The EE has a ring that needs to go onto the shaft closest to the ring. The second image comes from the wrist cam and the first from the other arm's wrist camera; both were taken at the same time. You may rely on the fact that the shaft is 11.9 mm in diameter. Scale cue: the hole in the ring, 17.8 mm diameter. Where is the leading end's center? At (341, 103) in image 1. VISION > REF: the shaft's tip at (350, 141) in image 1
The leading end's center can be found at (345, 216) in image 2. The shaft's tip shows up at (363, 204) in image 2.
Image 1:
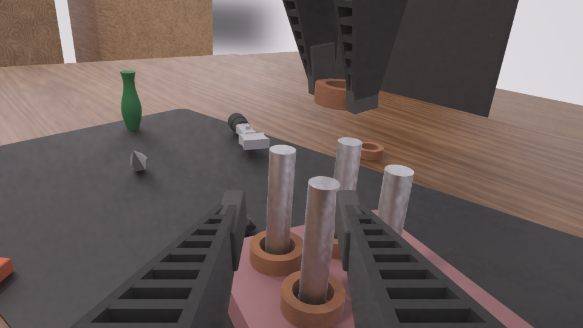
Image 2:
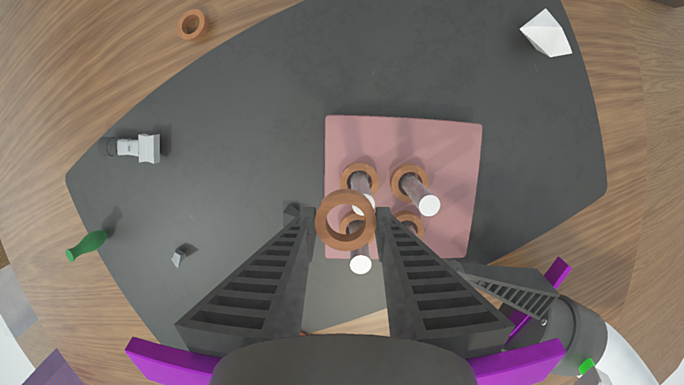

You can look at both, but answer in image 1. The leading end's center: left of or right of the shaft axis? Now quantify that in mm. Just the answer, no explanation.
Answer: left, 6.1 mm
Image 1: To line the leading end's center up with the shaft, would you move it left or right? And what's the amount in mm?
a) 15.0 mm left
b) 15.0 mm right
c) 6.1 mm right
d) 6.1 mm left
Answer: c
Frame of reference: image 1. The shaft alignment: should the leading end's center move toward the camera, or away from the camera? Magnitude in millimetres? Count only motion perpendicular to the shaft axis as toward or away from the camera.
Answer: toward, 6.9 mm
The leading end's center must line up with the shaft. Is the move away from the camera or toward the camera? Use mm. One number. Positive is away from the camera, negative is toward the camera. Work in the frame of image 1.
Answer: -6.9
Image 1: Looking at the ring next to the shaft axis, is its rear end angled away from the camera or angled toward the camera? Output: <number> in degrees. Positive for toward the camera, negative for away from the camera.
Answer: -1
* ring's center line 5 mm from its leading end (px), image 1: (343, 93)
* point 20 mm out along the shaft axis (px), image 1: (355, 100)
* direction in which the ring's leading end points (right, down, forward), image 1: [-0.08, 0.92, 0.39]
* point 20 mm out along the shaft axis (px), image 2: (365, 217)
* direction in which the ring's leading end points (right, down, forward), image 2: [0.00, -0.23, 0.97]
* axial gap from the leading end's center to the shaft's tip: 16.4 mm
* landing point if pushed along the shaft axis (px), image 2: (345, 206)
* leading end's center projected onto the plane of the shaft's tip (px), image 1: (338, 135)
